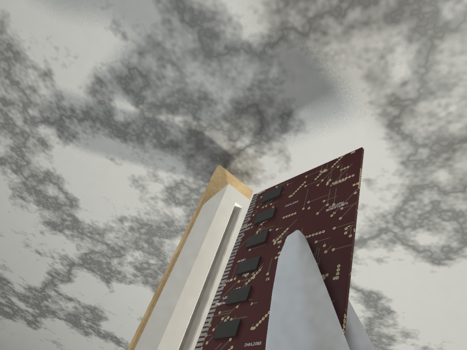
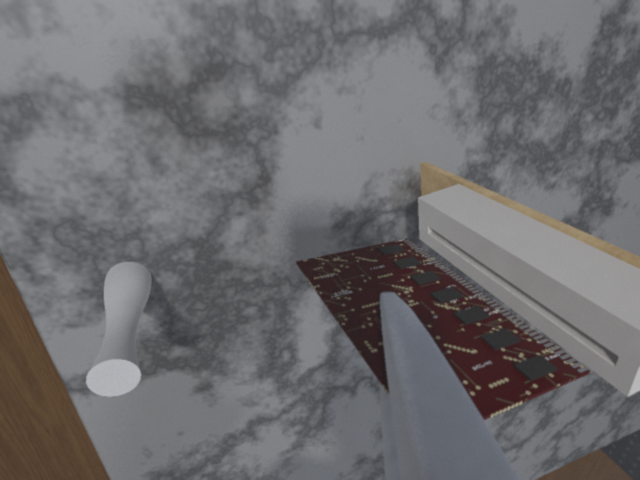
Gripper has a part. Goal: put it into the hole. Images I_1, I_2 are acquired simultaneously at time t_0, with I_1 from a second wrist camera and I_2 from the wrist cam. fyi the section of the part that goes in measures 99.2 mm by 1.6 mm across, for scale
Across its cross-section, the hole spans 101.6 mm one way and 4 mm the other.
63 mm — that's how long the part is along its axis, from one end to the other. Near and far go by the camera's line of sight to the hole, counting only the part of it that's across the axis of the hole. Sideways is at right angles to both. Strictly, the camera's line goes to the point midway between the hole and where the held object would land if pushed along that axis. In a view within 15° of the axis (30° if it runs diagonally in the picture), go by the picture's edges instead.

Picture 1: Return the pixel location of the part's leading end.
[224, 274]
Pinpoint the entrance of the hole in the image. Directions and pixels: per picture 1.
[209, 282]
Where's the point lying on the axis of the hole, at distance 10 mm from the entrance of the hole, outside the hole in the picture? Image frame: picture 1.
[222, 274]
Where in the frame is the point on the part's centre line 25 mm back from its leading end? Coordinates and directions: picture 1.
[268, 261]
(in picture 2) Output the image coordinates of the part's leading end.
[475, 288]
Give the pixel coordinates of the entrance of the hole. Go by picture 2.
[497, 278]
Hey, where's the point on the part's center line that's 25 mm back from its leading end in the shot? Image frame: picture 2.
[426, 302]
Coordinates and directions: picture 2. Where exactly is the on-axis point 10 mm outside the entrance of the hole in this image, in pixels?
[478, 286]
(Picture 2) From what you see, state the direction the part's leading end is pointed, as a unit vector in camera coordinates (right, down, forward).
[0.92, -0.18, 0.34]
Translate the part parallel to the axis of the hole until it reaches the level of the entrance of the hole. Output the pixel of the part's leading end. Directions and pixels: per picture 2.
[498, 279]
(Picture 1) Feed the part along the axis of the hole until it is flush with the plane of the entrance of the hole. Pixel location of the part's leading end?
[209, 283]
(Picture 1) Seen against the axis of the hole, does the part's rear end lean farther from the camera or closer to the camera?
farther
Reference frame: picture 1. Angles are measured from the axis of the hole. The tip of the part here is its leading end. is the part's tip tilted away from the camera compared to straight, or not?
no
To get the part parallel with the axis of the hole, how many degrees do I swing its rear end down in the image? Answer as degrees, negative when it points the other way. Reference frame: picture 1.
-10
